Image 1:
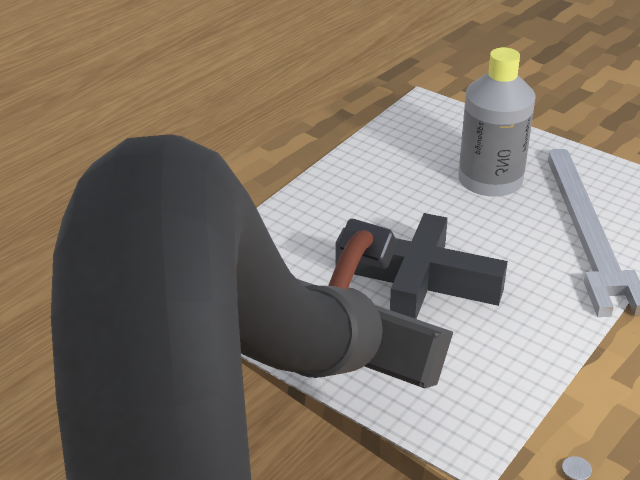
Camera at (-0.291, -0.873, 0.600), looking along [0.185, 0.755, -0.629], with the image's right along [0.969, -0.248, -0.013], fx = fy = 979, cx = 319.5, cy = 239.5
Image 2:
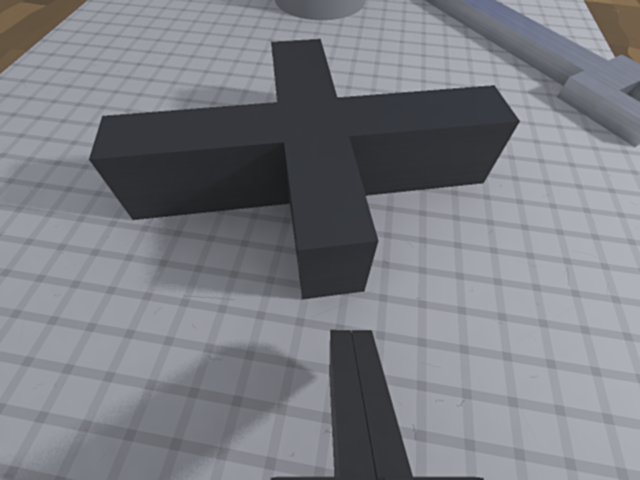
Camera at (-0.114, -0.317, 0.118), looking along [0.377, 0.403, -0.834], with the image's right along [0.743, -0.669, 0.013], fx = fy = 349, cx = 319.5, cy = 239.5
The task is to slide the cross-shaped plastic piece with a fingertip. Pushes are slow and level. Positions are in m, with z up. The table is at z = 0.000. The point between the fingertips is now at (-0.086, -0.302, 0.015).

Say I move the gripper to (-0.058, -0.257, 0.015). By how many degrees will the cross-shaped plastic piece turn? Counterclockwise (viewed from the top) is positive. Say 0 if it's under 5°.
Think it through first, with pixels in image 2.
The push goes from (349, 349) to (320, 207).
In image 2, it goes mostly up.
The center of mass is at (312, 153).
The push's line passes through the center of mass.
Pushing up, through the center of mass, slides it with almost no turn.
Answer: 0

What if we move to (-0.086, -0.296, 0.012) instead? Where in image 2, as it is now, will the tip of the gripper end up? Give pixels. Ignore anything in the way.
(336, 338)

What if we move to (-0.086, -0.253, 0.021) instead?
(247, 232)

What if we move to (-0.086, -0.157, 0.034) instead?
(108, 74)

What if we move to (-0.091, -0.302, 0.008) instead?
(338, 364)

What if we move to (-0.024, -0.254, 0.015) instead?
(374, 161)
